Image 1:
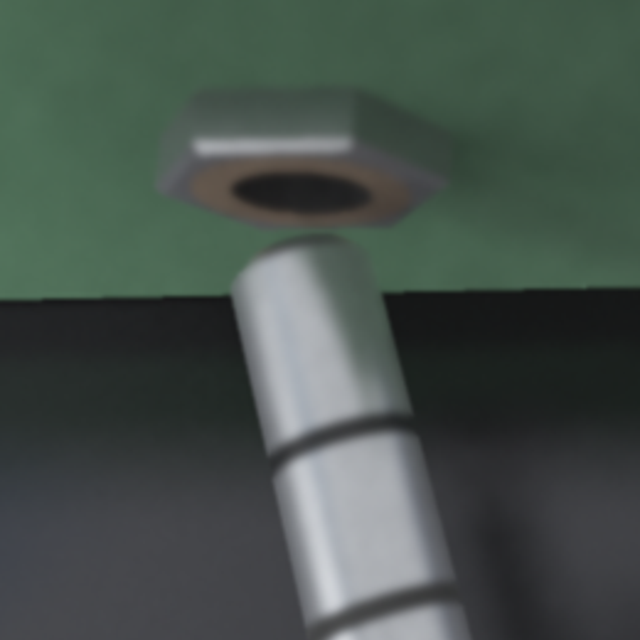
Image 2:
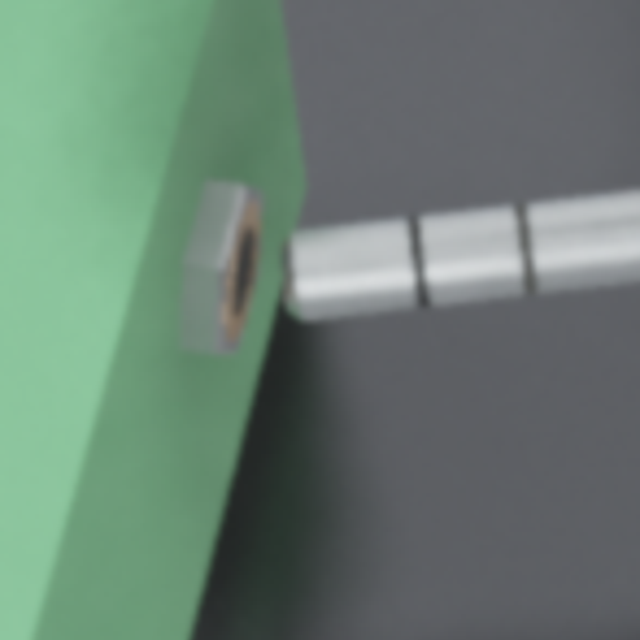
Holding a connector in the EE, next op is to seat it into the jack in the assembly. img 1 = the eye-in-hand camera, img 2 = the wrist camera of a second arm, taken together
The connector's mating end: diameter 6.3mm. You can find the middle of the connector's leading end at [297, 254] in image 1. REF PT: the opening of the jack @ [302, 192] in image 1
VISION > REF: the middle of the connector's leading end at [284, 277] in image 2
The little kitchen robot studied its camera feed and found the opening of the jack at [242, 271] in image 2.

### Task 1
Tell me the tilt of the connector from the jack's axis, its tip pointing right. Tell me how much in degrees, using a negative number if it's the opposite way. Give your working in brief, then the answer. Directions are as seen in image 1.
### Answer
Tip at [297, 254]
10 mm back along its center line: [347, 461]
If it were straight, that would be at [280, 473]
The difference has a component of 65.3 px right
At about 23.33 px/mm, that's 65.3 / 23.33 = 2.8 mm
Its tail end leans asin(2.8 / 10) = 16° that way, so its tip points left
Answer: -16

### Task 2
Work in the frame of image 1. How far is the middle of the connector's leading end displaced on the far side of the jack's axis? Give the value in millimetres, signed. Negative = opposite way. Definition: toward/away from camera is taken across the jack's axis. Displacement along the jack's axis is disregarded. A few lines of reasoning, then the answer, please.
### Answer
Image 1: tip at [297, 254], jack at [302, 192]
Image 2: tip at [284, 277], jack at [242, 271]
Let g be the gap along the axis, d the offset away from image 1's camera, and s the offset to the right in image 1
s ≈ 0.0 mm
In image 1 it looks 2.9 mm out along the axis: 0.95 g + 0.31 d = 2.9
In image 2 it looks 0.0 mm across the axis (down is positive): 0.68 d - 0.73 s = 0.0
Solving: g = 3.1 mm, d = 0.0 mm
Answer: 0.0

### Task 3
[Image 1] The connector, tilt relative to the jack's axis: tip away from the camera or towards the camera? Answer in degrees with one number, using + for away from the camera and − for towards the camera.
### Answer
+6
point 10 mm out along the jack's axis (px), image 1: [286, 405]
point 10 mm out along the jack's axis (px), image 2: [381, 293]
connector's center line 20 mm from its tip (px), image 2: [568, 244]
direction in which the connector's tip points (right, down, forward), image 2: [-0.99, 0.12, 0.06]
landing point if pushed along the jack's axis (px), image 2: [242, 271]
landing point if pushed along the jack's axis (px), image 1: [302, 192]
